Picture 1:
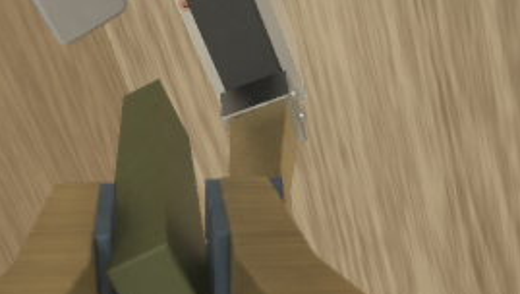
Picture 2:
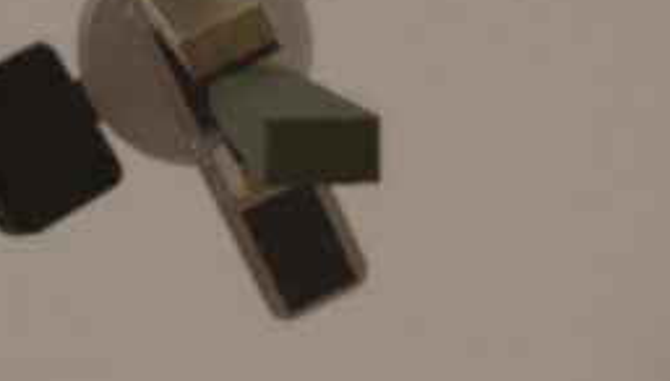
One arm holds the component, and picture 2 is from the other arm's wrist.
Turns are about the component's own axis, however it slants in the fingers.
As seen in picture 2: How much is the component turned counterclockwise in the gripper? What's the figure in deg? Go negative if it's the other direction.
-25
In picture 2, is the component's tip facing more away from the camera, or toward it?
Toward
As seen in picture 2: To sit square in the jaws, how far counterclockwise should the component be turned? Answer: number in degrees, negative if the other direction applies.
25
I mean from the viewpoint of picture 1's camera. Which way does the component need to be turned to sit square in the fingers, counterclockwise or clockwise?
Clockwise
